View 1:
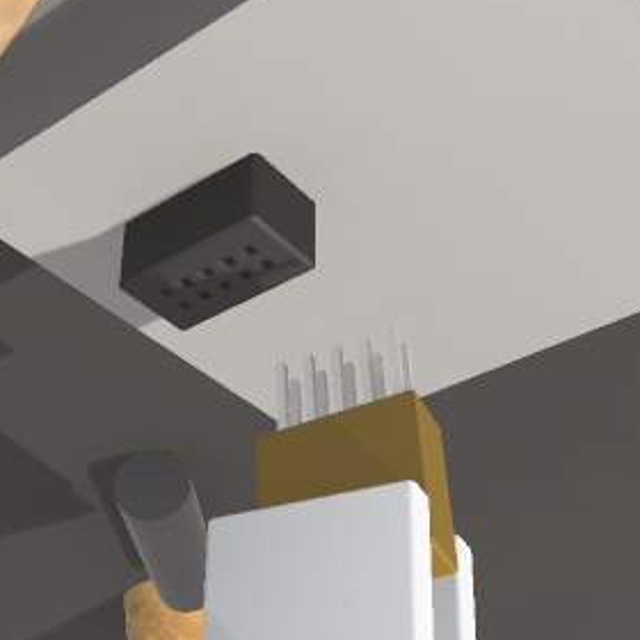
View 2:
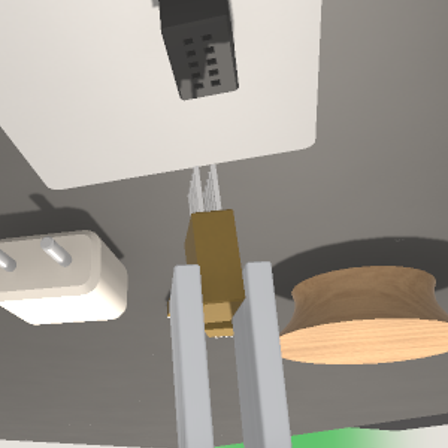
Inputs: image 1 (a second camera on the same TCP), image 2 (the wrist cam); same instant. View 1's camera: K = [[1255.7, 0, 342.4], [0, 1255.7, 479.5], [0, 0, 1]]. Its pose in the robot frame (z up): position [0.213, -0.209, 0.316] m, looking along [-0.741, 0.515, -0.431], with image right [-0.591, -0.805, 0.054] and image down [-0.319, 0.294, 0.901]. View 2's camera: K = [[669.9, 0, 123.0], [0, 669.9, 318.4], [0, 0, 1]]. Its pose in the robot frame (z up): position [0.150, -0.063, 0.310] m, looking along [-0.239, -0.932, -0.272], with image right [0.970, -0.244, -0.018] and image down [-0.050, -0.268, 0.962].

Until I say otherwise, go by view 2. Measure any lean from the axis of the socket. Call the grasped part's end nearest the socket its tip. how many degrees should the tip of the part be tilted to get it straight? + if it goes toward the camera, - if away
-4.6°
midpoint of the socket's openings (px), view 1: x=215, y=280
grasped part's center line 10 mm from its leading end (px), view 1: x=350, y=454
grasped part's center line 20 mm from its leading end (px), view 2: x=217, y=304
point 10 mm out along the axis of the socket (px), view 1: x=211, y=370
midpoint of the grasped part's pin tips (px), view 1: x=342, y=356

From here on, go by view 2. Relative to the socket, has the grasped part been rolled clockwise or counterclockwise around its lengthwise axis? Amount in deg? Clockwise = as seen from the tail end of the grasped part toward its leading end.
clockwise, 13.0°

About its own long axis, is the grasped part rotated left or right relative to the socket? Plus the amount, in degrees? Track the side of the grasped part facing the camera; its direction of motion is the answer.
right, 13.0°

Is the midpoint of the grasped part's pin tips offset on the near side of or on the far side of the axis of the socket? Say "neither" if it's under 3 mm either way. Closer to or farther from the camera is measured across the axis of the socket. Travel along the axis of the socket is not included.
far side

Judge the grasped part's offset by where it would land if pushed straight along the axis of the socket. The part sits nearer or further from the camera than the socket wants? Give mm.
Further, 12.3 mm.
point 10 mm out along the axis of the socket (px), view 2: x=208, y=124
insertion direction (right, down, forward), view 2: [-0.05, -0.96, 0.29]
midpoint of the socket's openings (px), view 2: x=202, y=63
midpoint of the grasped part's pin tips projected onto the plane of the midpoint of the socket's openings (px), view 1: x=340, y=245
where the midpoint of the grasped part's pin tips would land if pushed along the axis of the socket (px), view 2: x=194, y=114
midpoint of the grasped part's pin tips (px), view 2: x=200, y=180
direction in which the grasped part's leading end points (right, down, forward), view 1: [-0.06, -0.84, 0.54]
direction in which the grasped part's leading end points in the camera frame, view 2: [-0.10, -0.97, 0.22]
